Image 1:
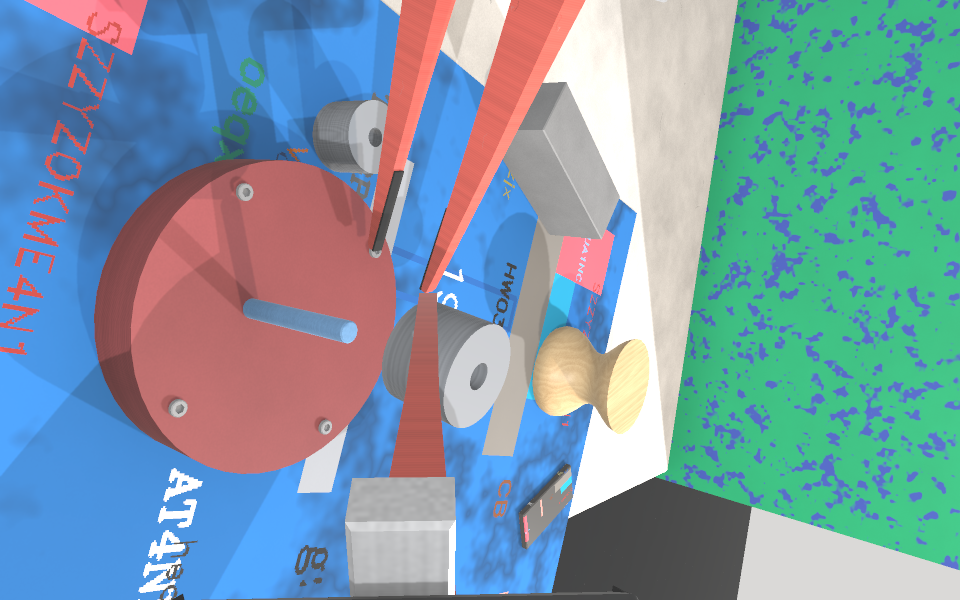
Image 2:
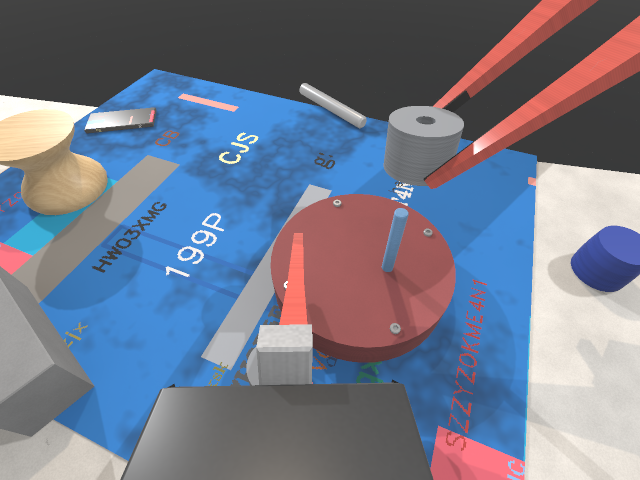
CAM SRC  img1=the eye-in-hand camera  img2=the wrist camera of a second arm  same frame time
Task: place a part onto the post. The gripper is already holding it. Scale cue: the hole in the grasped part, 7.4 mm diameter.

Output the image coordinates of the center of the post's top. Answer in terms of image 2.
(401, 212)

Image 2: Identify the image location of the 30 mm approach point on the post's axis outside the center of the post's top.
(414, 163)

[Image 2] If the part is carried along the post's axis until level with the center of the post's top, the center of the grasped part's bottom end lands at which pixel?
(404, 212)

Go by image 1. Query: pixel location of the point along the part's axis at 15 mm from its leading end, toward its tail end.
(461, 368)

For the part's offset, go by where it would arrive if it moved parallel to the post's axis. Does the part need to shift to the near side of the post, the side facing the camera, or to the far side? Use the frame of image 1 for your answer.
far

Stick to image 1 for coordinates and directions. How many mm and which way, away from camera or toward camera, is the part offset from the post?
1.3 mm toward the camera.

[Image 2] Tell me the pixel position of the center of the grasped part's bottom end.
(416, 167)

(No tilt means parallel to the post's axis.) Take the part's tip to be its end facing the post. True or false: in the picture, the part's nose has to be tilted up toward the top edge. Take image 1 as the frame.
False

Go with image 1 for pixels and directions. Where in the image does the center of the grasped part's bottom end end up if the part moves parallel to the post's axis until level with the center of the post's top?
(346, 332)

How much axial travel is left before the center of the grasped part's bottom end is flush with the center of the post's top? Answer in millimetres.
28.1 mm

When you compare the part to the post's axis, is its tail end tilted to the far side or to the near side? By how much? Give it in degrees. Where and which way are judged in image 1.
Far side, 4°

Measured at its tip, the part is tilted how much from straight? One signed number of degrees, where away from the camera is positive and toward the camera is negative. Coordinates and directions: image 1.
-4°

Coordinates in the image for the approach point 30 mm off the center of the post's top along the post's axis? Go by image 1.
(426, 350)

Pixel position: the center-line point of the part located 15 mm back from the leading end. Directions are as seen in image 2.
(423, 134)

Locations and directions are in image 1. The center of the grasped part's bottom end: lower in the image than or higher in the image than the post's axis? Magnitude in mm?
Lower, 0.3 mm

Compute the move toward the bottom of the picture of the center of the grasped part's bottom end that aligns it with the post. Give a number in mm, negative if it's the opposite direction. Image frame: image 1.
-0.3

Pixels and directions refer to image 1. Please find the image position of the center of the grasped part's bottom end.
(417, 349)

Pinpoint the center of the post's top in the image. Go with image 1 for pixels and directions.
(349, 332)
